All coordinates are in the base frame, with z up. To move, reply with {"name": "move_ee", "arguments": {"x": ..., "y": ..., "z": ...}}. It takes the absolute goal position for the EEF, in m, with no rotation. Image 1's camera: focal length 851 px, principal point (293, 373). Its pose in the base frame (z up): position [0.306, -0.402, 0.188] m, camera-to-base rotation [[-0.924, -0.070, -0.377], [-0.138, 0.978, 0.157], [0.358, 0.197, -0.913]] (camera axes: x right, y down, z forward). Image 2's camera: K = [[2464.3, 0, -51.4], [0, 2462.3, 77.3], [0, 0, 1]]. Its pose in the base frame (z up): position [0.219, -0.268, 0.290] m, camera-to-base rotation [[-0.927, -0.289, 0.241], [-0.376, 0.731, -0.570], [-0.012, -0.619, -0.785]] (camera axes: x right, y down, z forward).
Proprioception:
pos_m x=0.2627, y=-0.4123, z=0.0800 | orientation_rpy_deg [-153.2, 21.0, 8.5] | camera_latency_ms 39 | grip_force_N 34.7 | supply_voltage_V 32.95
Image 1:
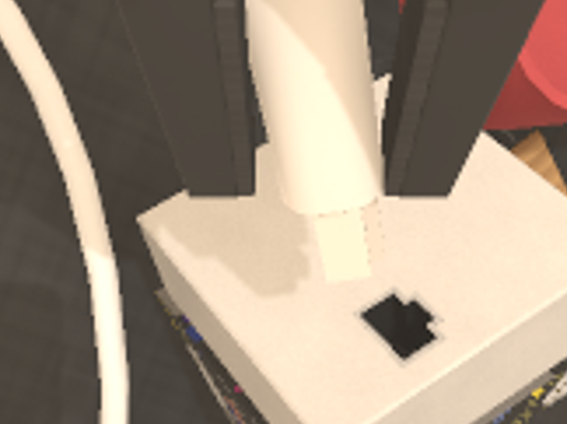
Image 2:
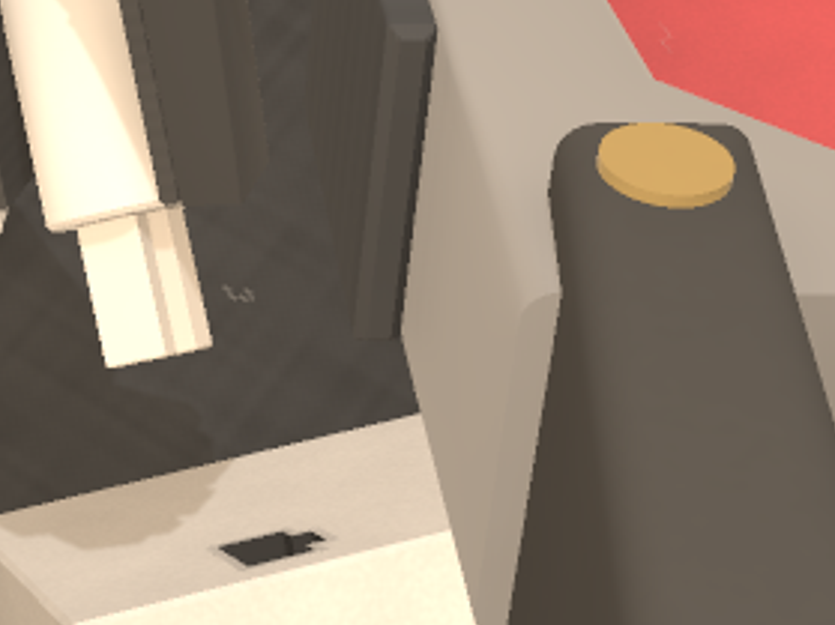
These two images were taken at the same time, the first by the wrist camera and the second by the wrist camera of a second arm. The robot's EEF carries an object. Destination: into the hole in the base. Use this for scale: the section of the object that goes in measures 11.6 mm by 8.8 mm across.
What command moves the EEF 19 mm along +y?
{"name": "move_ee", "arguments": {"x": 0.2627, "y": -0.3933, "z": 0.0800}}

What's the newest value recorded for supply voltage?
32.95 V

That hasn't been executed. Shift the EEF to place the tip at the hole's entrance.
{"name": "move_ee", "arguments": {"x": 0.2463, "y": -0.4012, "z": 0.0693}}
